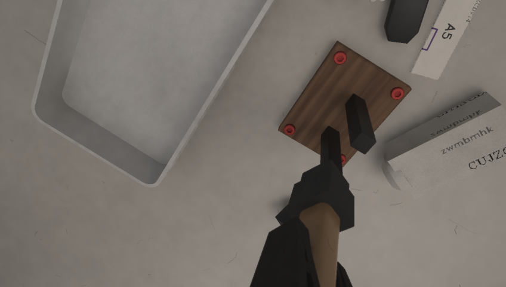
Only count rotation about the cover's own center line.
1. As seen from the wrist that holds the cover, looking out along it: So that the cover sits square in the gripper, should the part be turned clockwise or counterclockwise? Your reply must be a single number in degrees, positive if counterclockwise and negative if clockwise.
0
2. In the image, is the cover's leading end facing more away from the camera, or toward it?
away
